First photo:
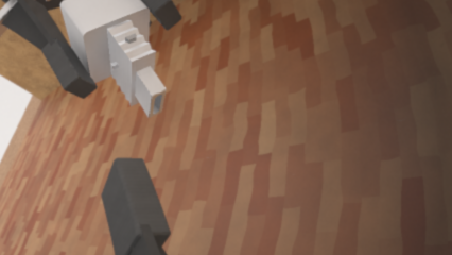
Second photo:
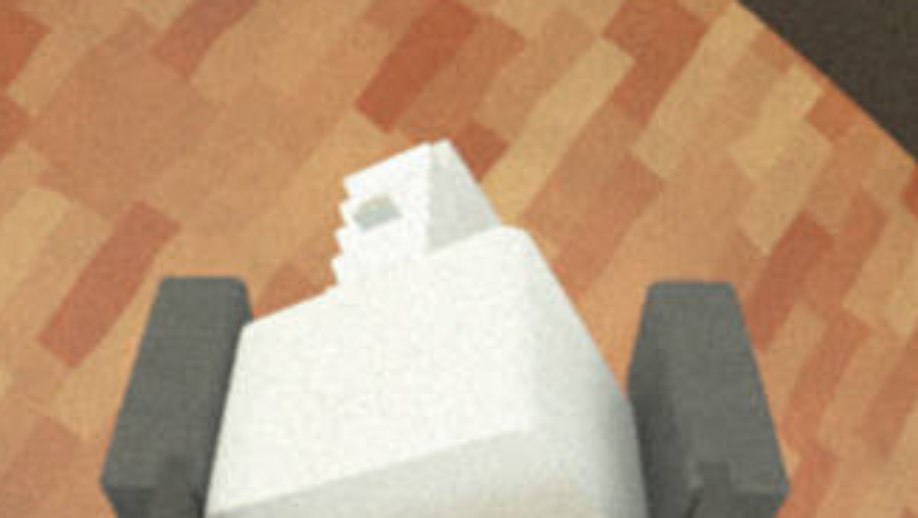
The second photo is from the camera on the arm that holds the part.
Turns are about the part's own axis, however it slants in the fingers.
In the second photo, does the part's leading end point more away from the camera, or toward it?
Away
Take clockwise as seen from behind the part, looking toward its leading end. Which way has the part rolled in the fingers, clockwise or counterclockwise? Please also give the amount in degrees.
28.4° counterclockwise
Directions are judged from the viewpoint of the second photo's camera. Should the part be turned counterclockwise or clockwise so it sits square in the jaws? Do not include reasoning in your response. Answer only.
Clockwise
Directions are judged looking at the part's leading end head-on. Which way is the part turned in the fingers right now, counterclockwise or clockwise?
Clockwise
